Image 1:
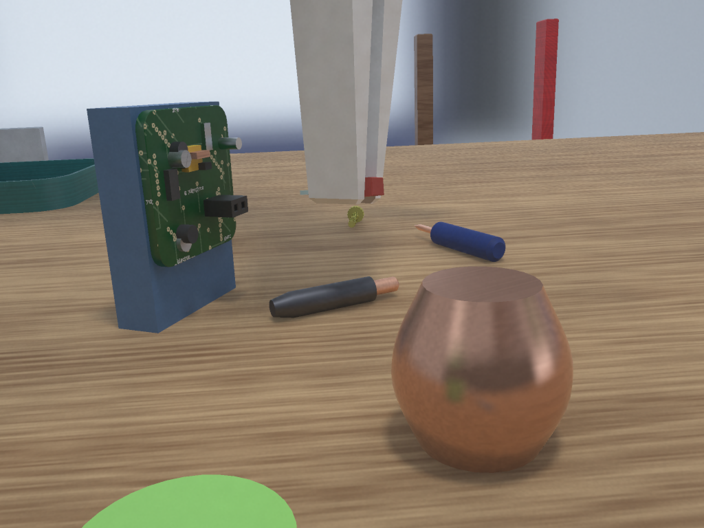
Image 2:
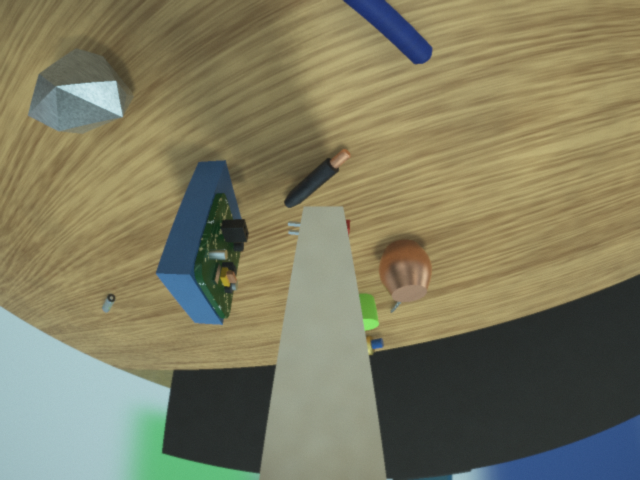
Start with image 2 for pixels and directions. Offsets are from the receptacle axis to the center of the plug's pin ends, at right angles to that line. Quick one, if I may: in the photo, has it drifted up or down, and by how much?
Up, 1.5 mm
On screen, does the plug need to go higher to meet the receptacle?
No
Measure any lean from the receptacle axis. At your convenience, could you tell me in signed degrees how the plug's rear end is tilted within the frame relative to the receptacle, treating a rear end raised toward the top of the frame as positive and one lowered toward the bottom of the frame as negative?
-6°
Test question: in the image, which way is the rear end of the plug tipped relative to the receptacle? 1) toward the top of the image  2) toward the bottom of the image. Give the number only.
2
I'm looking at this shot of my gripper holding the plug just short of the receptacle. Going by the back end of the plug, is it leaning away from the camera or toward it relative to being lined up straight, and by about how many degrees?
Toward the camera, 3°
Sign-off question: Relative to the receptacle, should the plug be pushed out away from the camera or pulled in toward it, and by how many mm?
Out away from the camera, 8.2 mm
